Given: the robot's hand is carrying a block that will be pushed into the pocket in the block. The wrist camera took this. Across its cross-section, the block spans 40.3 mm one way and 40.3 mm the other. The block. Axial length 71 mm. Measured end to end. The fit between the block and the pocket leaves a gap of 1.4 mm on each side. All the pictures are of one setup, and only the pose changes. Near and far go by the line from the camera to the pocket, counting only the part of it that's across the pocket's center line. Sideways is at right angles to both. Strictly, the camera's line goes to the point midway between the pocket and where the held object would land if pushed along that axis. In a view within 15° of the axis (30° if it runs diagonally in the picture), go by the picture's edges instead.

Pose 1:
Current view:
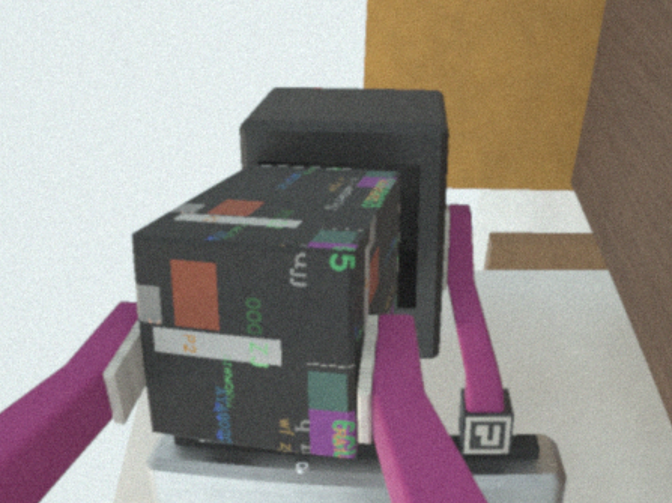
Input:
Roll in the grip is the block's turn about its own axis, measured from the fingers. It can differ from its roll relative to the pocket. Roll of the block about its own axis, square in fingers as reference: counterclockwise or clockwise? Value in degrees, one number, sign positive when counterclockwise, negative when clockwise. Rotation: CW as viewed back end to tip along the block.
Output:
0
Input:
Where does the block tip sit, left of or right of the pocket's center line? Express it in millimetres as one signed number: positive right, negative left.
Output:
-4
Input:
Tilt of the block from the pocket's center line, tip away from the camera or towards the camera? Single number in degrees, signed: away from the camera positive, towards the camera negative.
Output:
7
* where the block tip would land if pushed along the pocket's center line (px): (326, 234)
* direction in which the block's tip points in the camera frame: [0.07, -0.20, 0.98]

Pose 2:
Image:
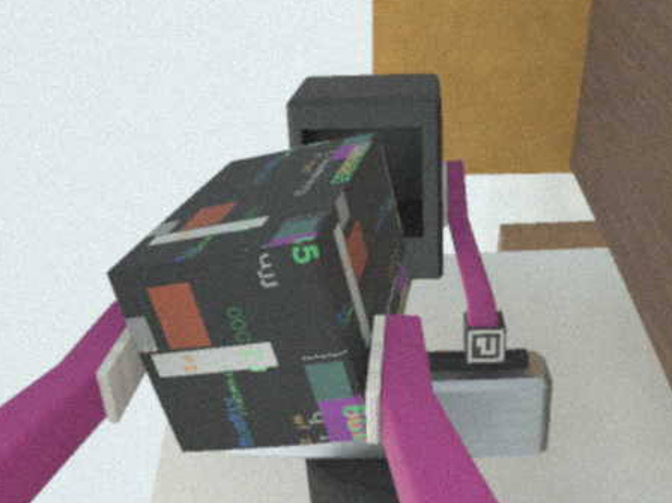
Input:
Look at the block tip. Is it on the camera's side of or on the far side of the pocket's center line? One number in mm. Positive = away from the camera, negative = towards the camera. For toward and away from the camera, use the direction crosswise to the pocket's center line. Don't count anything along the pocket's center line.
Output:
-15
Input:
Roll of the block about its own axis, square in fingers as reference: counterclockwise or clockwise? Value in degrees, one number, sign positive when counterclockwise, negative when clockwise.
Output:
14
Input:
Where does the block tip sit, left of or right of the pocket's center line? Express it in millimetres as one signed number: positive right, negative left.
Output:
-10
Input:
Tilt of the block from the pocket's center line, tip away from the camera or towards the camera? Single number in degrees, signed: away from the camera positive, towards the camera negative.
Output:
0
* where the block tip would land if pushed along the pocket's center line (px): (347, 140)
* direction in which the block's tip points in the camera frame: [0.08, -0.31, 0.95]

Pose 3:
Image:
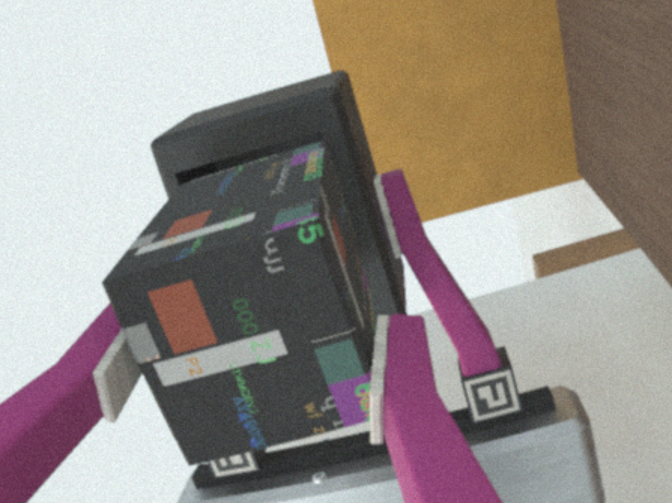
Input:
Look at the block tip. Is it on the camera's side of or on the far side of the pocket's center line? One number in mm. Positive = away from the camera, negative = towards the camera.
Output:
-1
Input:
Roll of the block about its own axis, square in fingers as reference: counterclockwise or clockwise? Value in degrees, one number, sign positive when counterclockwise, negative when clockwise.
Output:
17
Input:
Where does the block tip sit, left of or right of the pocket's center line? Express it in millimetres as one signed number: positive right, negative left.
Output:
2
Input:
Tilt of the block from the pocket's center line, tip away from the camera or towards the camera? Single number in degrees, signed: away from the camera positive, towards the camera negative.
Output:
3
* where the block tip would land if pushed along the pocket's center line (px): (278, 224)
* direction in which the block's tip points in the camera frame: [-0.12, -0.24, 0.96]

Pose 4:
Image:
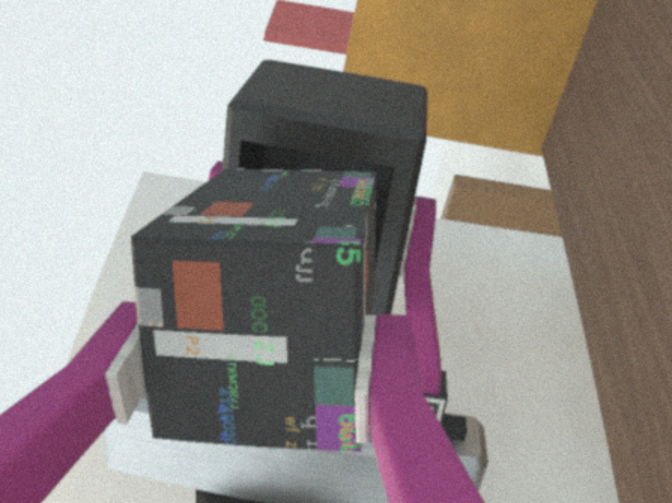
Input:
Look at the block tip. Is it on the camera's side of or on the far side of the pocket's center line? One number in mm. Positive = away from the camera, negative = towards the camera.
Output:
-1
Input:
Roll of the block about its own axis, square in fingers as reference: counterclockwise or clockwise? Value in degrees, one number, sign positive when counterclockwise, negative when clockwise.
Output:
0
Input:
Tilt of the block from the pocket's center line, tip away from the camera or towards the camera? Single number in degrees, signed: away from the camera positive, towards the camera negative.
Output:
15
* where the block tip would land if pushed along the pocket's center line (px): (308, 218)
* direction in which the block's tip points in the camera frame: [-0.03, -0.19, 0.98]

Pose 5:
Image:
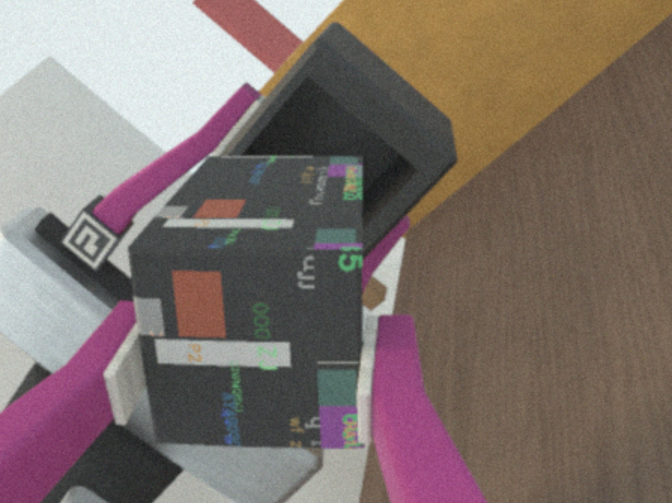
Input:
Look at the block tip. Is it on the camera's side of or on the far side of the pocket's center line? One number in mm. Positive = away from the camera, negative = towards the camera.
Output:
7
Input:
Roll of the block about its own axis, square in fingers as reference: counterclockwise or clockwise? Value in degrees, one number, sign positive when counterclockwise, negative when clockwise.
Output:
0
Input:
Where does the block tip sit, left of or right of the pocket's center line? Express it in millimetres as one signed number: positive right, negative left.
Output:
-2
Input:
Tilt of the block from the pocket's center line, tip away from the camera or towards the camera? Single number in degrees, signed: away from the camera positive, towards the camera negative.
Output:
6
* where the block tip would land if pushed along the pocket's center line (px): (302, 192)
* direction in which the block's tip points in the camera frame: [-0.08, -0.26, 0.96]

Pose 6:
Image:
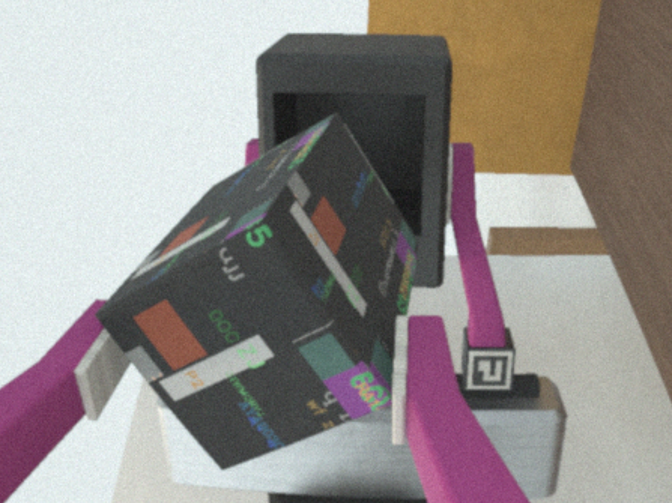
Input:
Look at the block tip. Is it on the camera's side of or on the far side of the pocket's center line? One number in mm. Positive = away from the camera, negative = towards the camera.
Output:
8
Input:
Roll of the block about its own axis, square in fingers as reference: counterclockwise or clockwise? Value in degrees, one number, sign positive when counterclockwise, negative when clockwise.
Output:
32
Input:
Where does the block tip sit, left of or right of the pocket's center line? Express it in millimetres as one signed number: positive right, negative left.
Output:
-5
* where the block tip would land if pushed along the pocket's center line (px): (324, 184)
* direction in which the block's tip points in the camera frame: [0.06, -0.34, 0.94]

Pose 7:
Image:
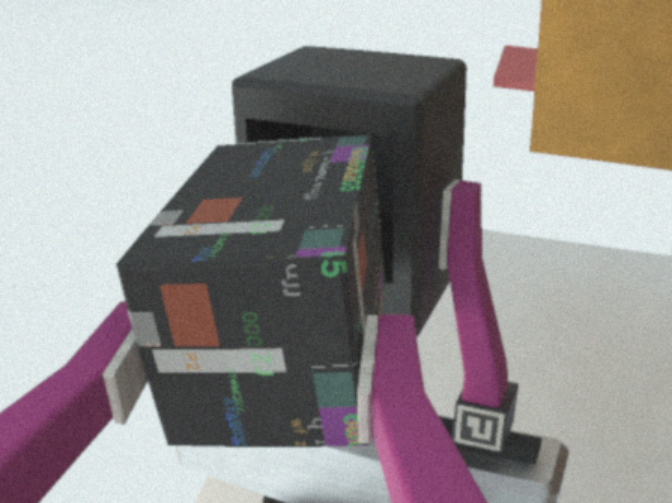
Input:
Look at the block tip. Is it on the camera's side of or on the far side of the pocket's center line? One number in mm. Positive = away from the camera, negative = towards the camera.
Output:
1
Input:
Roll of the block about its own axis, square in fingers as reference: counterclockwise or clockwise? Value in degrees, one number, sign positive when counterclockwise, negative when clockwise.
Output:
5
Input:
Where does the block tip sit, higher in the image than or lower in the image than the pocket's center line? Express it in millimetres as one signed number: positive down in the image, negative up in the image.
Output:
-1
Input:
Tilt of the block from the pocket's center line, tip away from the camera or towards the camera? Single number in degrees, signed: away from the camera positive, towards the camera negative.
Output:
16
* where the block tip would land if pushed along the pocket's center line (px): (314, 201)
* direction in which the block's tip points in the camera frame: [-0.01, -0.34, 0.94]
